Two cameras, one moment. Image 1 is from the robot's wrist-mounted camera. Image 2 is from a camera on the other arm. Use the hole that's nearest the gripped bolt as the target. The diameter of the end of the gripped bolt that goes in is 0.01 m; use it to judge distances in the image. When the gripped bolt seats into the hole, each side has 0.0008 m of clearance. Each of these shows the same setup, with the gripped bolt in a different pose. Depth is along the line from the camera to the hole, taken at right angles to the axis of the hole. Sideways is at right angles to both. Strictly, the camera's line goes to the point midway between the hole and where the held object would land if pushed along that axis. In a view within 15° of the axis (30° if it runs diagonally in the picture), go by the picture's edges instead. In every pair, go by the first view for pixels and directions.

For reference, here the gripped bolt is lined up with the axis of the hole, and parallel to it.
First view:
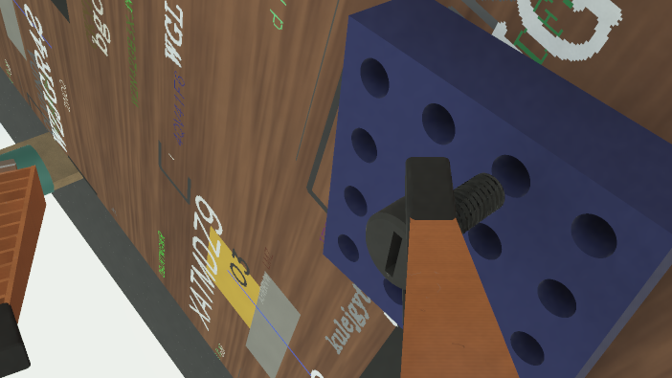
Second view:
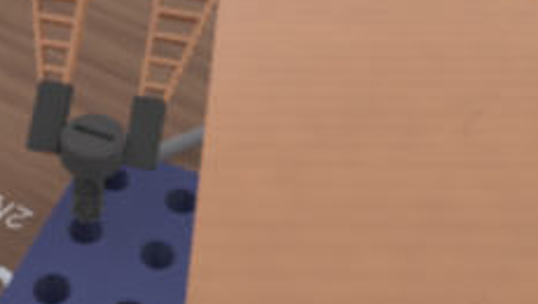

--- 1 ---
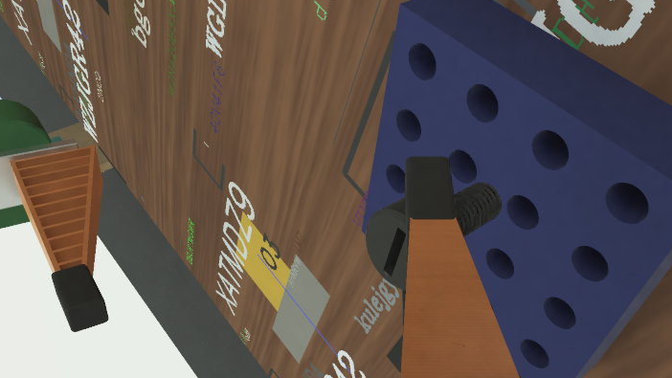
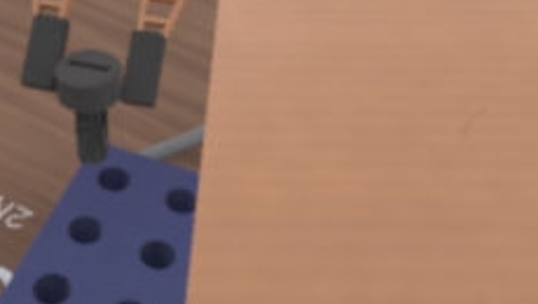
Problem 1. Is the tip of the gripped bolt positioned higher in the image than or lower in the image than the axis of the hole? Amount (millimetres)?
1.8 mm lower
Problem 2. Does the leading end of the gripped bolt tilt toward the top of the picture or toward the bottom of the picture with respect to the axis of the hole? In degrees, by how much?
2° down
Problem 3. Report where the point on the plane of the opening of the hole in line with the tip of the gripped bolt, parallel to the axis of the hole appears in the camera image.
(557, 153)
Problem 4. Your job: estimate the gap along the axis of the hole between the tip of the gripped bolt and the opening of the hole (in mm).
30.3

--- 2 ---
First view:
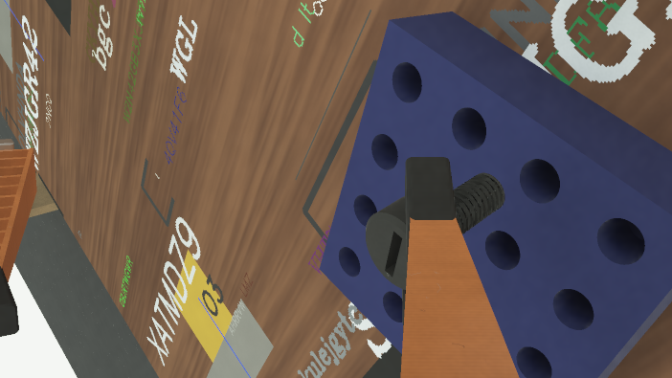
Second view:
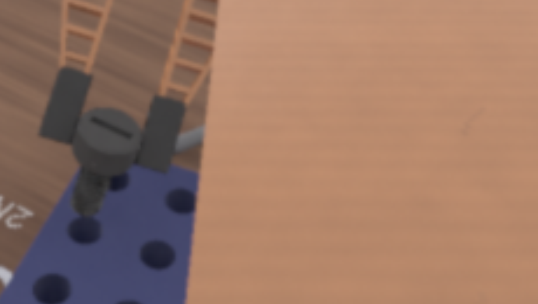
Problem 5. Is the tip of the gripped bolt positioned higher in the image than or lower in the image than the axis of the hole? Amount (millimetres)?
3.1 mm higher
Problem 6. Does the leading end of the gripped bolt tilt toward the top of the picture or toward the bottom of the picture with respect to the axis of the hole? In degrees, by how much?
7° up
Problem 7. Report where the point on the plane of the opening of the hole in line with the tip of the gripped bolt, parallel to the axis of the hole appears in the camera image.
(525, 174)
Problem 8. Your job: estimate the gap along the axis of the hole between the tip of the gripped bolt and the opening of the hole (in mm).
15.7

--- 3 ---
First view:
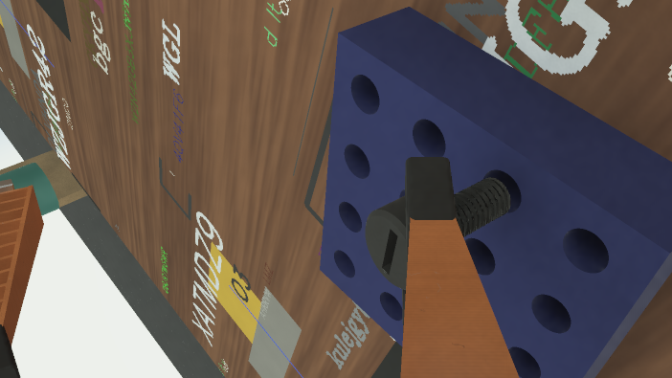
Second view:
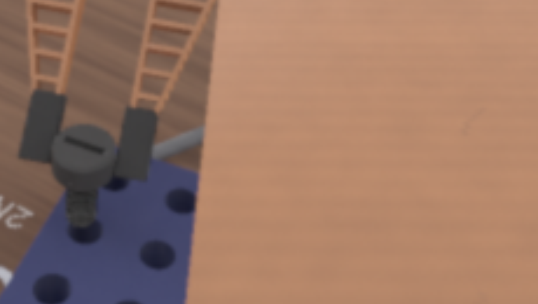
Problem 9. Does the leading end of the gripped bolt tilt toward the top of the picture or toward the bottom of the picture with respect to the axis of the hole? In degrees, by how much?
5° down
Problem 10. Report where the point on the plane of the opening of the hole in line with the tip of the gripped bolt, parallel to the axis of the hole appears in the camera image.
(508, 187)
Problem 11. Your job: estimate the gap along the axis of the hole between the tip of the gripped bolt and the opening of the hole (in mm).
4.7
